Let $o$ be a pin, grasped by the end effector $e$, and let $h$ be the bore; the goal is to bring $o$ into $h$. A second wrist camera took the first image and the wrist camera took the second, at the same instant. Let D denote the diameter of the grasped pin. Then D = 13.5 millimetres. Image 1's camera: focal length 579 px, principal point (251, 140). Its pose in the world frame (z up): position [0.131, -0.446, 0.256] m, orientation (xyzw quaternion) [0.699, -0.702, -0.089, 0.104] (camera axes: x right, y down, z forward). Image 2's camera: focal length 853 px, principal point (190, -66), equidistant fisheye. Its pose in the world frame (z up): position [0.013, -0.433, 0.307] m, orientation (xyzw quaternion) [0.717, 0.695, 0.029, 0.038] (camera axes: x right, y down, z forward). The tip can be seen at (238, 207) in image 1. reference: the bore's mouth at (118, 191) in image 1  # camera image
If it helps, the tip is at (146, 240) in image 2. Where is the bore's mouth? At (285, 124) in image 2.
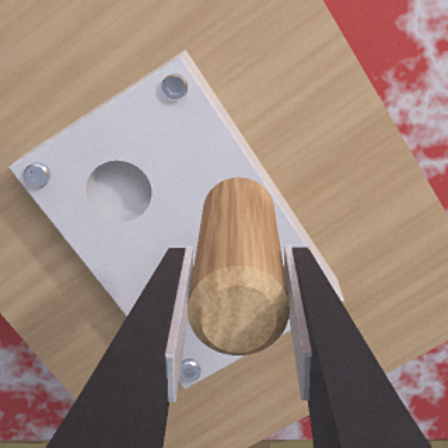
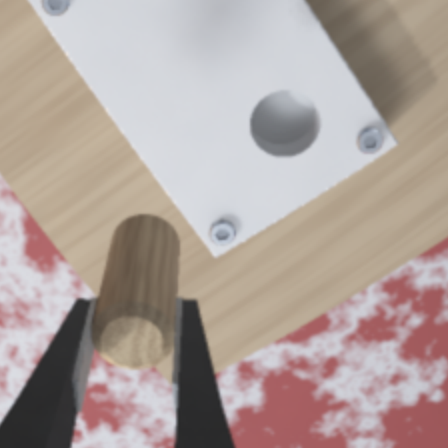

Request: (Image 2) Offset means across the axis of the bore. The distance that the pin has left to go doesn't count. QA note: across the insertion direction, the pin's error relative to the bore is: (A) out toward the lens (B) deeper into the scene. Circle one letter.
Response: B
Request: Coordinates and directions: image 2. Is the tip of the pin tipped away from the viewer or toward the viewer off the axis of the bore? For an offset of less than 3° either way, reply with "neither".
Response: neither
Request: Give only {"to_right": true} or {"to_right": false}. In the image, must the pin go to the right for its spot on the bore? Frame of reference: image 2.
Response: {"to_right": true}
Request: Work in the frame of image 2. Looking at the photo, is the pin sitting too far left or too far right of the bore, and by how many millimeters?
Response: Too far left, 31.5 mm
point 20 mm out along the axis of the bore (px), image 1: (101, 223)
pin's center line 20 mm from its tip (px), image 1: (238, 255)
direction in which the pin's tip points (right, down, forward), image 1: [-0.02, -0.27, 0.96]
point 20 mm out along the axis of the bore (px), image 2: (294, 152)
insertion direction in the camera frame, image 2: [0.01, -0.09, 1.00]
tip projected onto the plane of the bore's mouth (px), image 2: (155, 171)
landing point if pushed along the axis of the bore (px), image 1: (238, 149)
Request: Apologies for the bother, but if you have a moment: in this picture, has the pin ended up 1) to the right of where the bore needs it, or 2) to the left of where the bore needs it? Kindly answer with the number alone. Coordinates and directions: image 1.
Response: 1
